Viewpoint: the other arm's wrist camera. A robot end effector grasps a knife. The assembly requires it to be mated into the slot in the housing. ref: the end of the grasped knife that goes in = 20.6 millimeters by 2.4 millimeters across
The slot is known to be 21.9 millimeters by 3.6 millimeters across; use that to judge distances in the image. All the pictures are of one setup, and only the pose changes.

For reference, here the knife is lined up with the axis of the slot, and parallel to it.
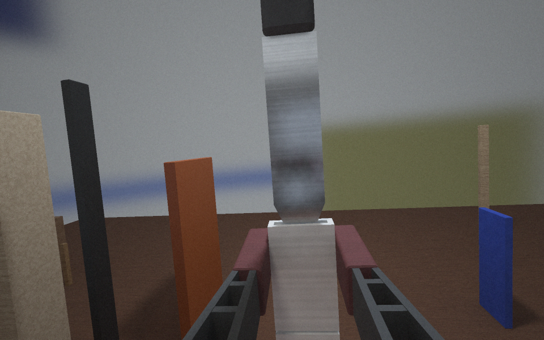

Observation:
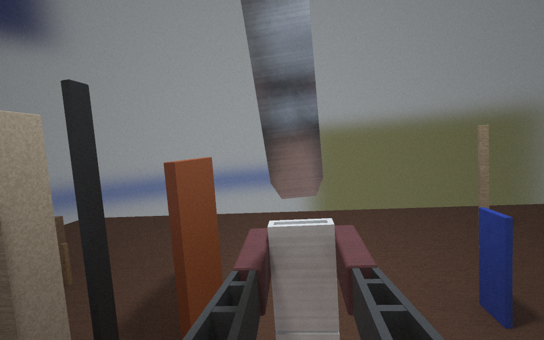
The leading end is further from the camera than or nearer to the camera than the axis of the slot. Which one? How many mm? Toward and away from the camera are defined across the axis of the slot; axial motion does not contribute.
Nearer, 0.1 mm
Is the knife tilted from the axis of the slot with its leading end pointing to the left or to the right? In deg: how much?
Right, 3 deg
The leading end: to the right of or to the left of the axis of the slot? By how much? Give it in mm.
0.0 mm
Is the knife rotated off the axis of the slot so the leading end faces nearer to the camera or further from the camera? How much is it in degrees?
Further, 16 deg
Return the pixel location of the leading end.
[298, 196]

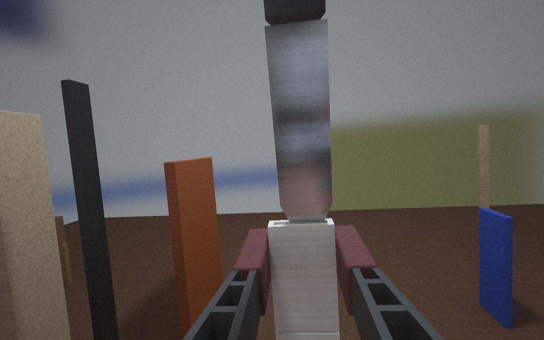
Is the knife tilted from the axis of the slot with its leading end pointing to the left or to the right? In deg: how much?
0 deg
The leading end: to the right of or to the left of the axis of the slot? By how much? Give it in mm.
Right, 2.7 mm
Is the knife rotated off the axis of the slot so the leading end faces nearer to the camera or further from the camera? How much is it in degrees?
Further, 10 deg
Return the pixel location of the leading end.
[306, 221]

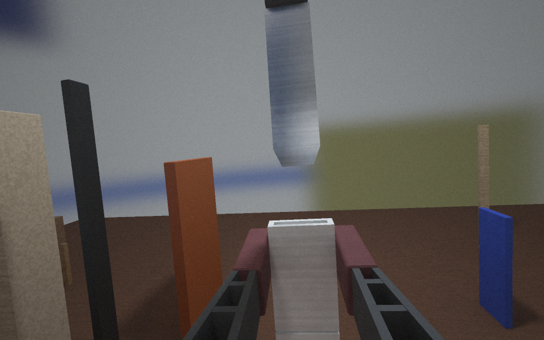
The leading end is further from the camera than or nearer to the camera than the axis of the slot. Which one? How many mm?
Further, 10.7 mm
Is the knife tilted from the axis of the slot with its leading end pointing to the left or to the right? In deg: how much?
Right, 1 deg
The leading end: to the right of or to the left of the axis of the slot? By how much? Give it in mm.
Right, 0.4 mm
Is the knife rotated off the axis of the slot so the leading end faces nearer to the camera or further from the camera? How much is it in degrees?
Nearer, 10 deg
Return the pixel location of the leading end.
[297, 165]

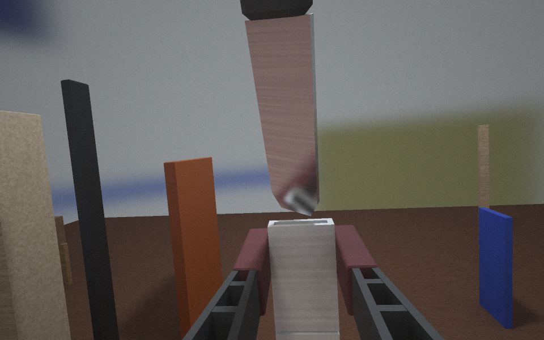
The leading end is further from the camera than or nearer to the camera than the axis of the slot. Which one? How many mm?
Further, 5.3 mm
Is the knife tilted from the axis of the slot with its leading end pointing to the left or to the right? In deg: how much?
Right, 1 deg
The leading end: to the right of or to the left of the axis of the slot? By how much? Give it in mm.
Left, 1.4 mm
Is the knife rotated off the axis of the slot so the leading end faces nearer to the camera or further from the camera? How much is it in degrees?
Further, 28 deg
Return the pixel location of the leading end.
[296, 210]

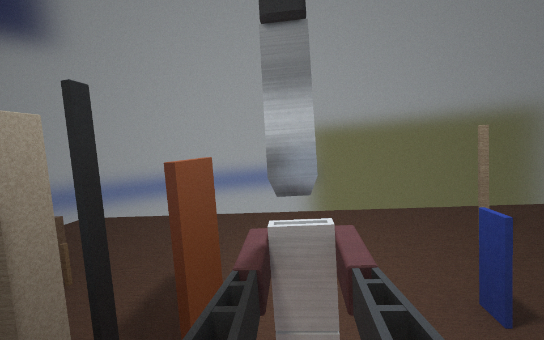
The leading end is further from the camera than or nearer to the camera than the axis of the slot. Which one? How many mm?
Further, 2.3 mm
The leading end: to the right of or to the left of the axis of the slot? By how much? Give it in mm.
Left, 2.1 mm
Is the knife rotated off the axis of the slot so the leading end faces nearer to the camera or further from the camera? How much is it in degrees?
Nearer, 8 deg
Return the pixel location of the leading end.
[293, 195]

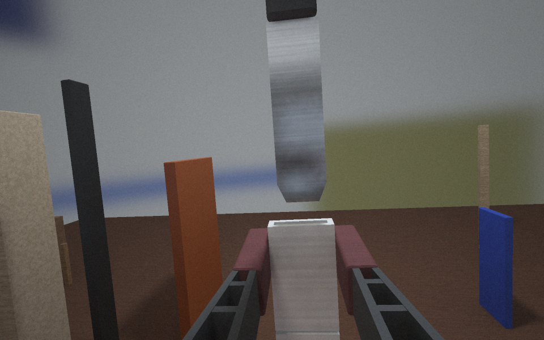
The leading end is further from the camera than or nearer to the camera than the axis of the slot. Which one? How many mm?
Further, 5.4 mm
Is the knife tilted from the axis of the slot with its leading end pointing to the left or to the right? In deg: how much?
0 deg
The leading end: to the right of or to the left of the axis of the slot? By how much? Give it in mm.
Right, 1.5 mm
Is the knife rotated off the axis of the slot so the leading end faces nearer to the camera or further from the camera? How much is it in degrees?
0 deg
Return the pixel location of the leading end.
[302, 201]

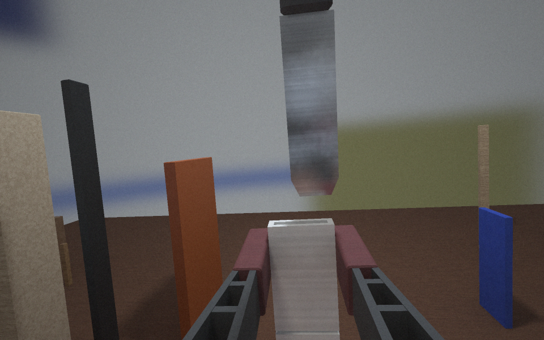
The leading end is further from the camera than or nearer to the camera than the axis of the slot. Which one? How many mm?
Further, 11.4 mm
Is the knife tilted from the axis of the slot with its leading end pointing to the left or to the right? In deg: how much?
0 deg
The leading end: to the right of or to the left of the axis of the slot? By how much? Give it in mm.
Right, 7.0 mm
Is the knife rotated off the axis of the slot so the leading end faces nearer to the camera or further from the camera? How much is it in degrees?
Further, 7 deg
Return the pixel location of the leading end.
[315, 195]
